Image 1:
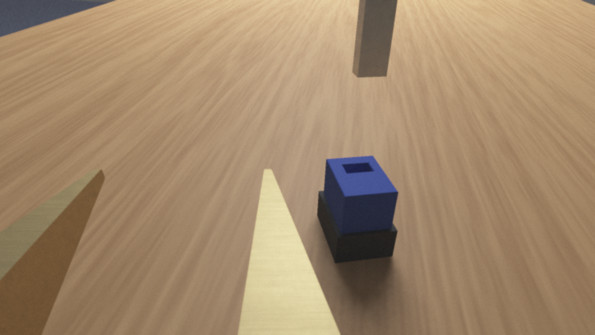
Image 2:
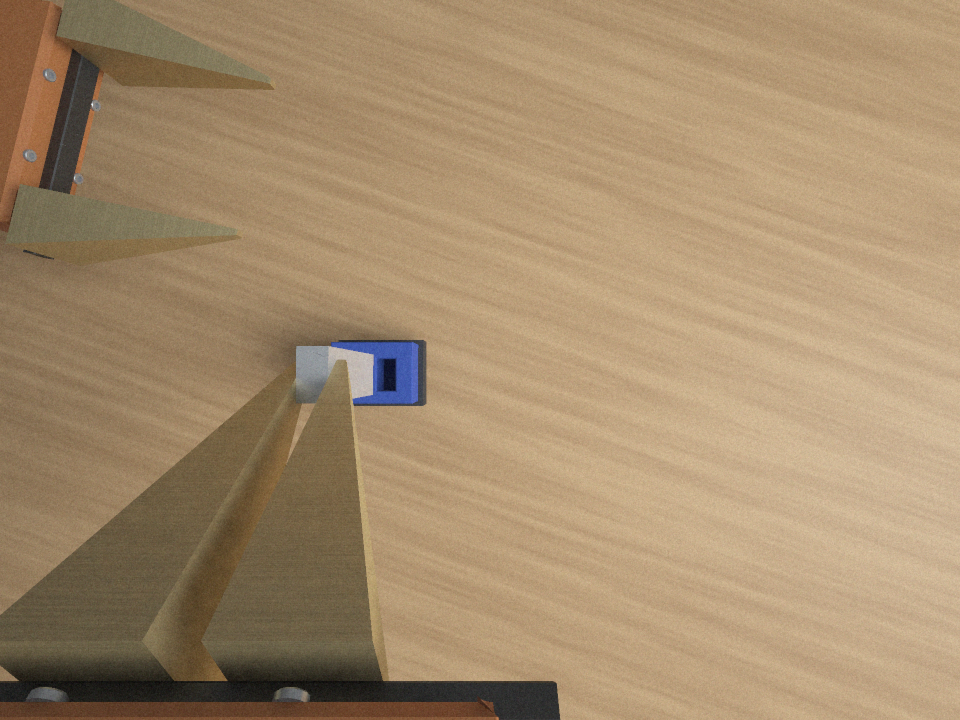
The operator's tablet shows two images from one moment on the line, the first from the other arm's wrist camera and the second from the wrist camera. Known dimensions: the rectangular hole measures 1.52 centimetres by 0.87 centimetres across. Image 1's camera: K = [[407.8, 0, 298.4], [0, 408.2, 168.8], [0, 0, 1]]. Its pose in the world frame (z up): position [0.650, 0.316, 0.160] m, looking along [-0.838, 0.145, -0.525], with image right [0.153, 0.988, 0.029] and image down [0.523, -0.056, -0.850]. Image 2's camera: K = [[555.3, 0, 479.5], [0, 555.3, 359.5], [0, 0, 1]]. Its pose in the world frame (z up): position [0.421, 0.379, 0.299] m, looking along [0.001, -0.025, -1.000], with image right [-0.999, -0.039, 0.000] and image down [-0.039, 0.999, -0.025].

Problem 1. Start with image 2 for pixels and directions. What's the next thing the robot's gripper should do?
It's lined up and straight, so guide it straight in.
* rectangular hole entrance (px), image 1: x=357, y=167
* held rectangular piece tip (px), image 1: x=369, y=74
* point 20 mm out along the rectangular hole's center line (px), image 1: x=361, y=135
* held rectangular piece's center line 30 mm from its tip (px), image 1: x=377, y=9
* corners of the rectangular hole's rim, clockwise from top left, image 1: x=342, y=164, x=368, y=162, x=373, y=170, x=347, y=173
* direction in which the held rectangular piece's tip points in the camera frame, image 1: [-0.03, 0.85, 0.53]
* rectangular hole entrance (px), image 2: x=385, y=374
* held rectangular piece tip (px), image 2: x=361, y=374
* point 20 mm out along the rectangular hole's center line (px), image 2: x=377, y=374
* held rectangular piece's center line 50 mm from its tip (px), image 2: x=323, y=374
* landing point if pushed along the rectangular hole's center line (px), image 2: x=386, y=374
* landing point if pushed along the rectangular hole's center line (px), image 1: x=357, y=167
